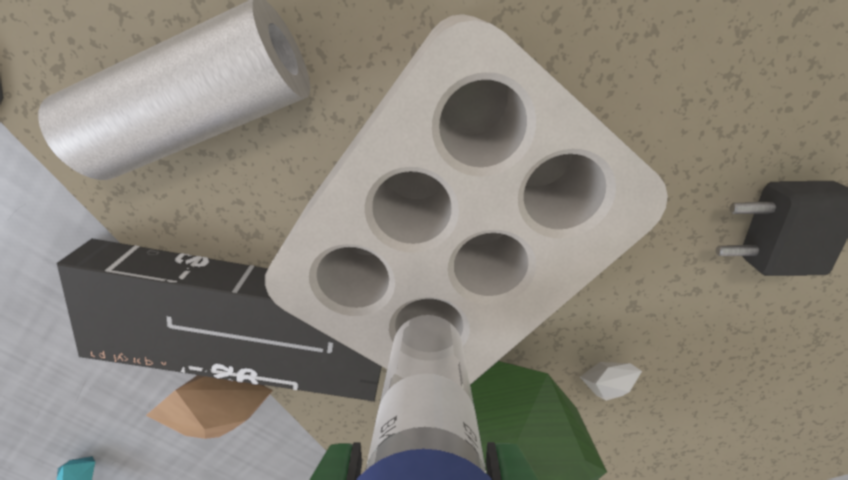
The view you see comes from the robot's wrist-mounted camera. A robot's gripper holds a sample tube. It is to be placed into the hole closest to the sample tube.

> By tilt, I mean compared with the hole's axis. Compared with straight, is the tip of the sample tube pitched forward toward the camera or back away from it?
The tip is pitched back away from the camera.
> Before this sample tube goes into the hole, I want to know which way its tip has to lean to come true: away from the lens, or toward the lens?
Toward the lens
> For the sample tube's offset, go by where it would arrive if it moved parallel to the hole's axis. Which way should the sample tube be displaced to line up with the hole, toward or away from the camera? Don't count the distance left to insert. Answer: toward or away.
away
